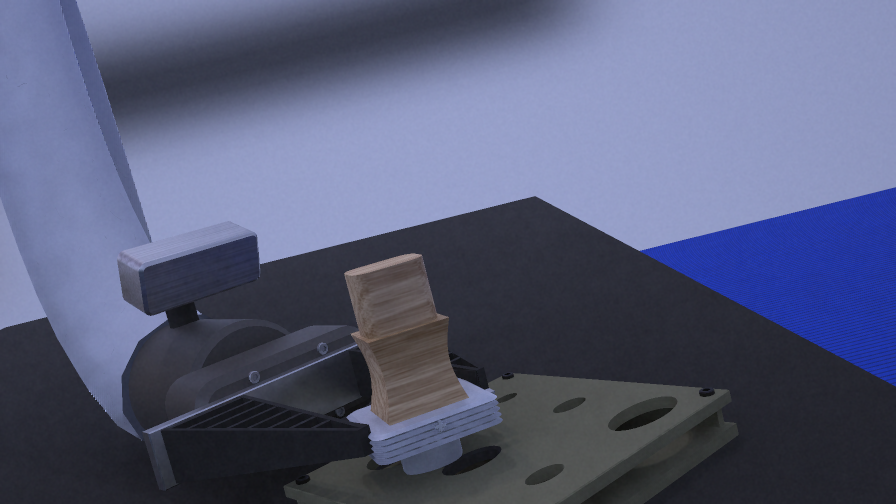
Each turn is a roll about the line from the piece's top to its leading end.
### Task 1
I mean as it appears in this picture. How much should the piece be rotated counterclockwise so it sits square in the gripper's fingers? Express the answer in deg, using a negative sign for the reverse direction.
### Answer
+22
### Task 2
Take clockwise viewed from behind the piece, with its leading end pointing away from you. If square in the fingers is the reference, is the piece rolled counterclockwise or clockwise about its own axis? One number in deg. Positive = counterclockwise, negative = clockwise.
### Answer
-22
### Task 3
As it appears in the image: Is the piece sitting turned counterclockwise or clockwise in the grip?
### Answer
Clockwise
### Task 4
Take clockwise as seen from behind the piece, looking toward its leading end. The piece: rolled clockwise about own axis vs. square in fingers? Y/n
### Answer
Yes
